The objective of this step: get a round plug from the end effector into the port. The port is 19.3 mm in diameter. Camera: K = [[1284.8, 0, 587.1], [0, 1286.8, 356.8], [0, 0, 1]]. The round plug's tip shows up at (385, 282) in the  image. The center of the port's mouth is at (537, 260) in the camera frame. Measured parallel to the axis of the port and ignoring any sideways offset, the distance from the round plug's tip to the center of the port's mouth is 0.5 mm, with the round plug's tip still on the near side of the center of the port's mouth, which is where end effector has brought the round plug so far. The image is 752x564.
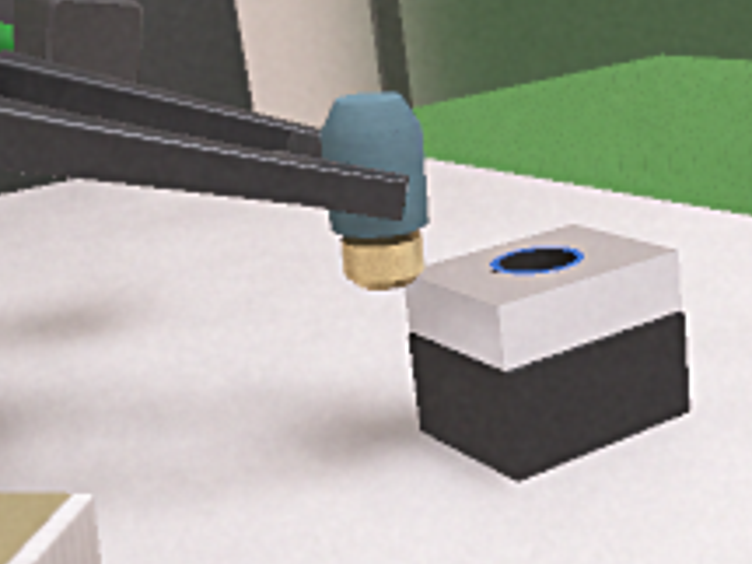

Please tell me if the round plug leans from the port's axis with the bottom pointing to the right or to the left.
left
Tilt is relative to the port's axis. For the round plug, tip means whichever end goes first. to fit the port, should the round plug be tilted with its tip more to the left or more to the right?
right
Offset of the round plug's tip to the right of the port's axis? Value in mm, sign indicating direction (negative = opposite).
-36
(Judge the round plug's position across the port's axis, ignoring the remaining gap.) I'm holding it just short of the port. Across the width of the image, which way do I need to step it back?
To the right.
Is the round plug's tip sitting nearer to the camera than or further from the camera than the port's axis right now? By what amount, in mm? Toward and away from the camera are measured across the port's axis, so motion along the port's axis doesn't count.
Can't tell exactly from this view: probably between 14 mm nearer and 1 mm nearer. I'd look again from closer, or from another side.
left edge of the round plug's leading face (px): (357, 283)
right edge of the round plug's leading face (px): (413, 280)
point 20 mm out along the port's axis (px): (529, 179)
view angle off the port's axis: 73.9°
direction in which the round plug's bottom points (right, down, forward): [0.03, 0.93, 0.36]
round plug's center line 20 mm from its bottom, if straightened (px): (373, 199)
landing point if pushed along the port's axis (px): (385, 283)
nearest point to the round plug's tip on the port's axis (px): (537, 258)
